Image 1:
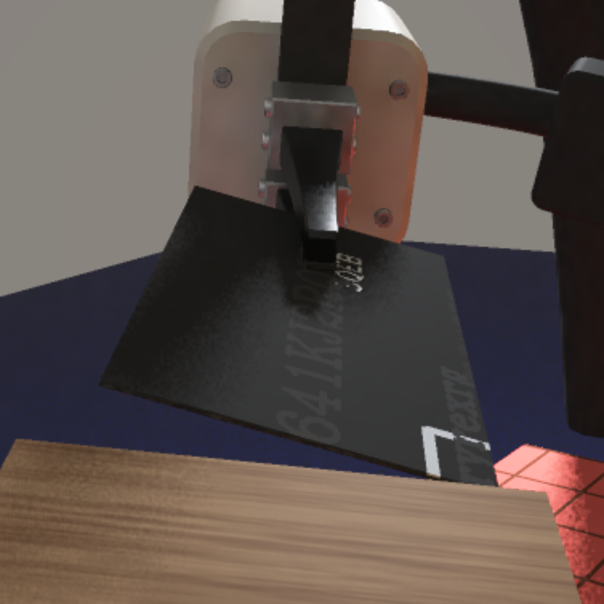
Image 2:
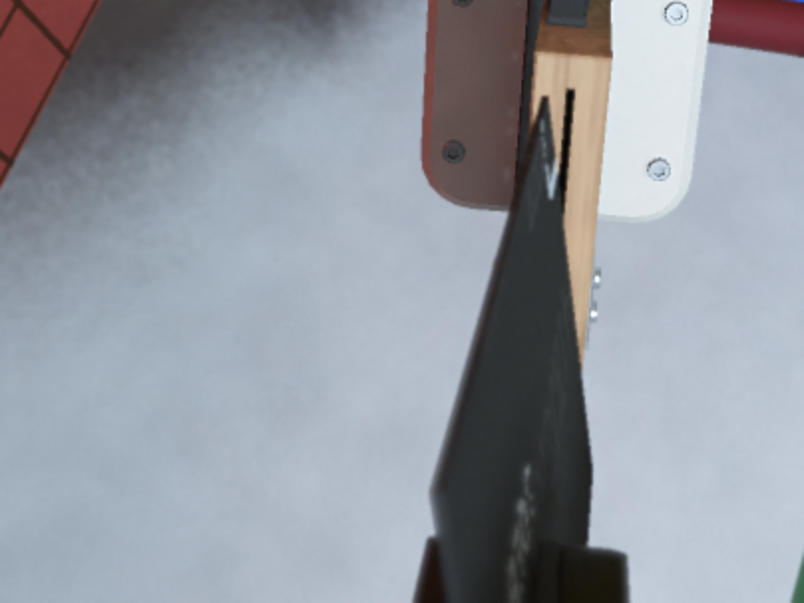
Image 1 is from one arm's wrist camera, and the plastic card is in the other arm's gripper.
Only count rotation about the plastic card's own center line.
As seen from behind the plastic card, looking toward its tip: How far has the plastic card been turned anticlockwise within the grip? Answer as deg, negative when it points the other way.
11

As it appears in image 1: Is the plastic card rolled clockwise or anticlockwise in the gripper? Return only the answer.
Clockwise

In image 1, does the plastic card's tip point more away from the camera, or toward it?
Toward
